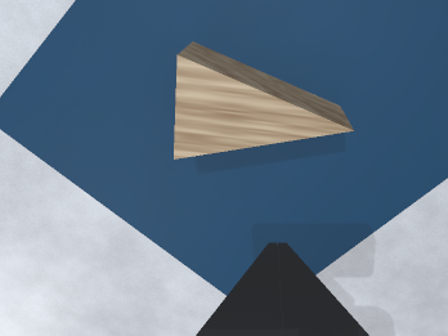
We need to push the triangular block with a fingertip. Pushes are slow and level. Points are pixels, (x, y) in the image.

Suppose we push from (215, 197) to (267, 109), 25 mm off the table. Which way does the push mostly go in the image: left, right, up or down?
up

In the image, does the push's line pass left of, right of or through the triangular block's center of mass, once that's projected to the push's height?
Right of it

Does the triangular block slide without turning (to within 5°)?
No
